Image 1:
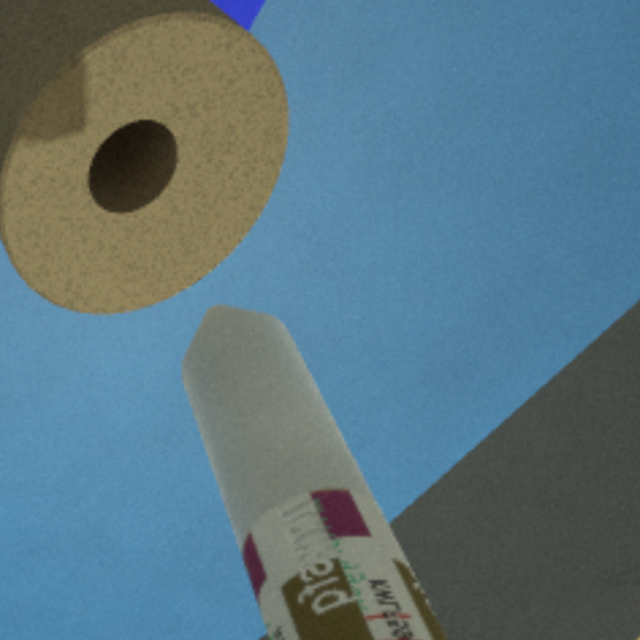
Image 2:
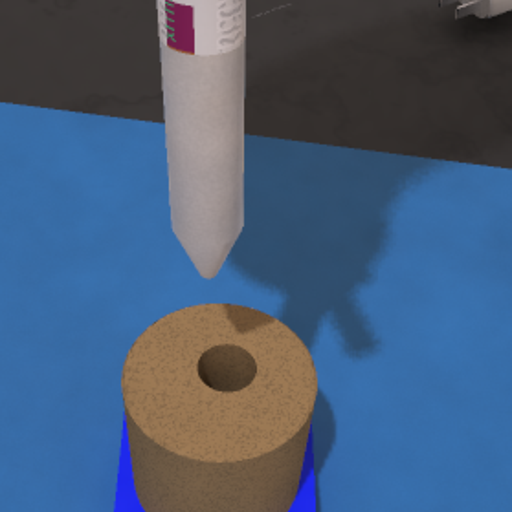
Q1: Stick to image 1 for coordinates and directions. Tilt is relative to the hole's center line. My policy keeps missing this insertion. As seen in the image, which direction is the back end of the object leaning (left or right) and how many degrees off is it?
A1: Left, 7 degrees

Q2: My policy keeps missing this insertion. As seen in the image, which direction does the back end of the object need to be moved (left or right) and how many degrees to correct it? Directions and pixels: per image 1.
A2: Right, 7 degrees

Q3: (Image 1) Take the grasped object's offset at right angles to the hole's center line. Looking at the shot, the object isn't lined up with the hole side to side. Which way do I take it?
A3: Left

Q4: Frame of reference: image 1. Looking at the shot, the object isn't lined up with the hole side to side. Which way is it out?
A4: Right

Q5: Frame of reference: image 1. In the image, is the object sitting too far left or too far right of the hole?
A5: Right

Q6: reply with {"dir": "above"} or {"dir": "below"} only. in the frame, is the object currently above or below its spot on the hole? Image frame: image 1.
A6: {"dir": "below"}

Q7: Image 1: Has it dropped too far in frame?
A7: Yes
